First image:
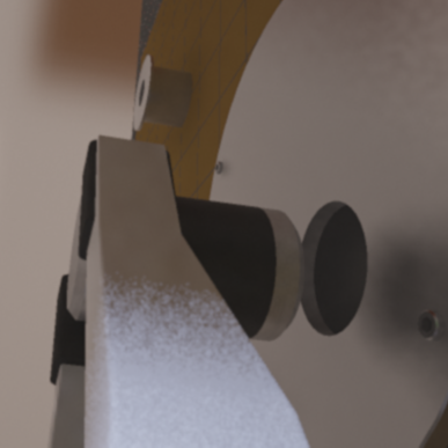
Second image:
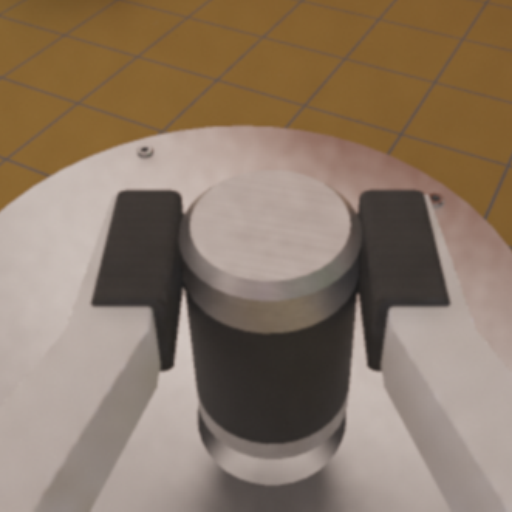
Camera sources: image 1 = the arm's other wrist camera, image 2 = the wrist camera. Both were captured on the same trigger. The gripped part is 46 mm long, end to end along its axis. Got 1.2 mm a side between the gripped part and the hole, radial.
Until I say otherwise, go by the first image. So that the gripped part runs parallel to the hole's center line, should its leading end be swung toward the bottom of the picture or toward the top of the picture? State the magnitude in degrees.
Down, 1 degree

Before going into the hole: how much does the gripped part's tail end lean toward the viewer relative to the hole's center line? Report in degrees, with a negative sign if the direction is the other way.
0

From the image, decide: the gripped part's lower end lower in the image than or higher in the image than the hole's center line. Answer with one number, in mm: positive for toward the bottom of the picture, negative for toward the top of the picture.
3.4

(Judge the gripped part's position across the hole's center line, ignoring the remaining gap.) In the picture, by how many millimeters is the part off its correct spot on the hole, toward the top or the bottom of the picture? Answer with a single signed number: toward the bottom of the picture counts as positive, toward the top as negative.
+3.4 mm

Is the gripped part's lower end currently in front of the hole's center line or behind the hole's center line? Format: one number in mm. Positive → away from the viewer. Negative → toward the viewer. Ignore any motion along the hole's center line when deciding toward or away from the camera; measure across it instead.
-3.8

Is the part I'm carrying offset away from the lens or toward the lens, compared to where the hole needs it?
It's offset toward the lens.
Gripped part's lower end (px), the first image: [278, 275]
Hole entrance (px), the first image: [328, 267]
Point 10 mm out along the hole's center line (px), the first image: [288, 261]
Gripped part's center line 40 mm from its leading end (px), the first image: [104, 253]
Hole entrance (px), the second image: [271, 412]
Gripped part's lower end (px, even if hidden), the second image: [273, 394]
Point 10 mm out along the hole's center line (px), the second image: [271, 384]
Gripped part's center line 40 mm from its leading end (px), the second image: [270, 249]
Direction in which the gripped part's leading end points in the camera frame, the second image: [0.01, 0.79, 0.61]
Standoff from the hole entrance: 13.9 mm
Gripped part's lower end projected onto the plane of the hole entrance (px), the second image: [273, 434]
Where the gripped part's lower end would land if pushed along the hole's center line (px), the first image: [336, 282]
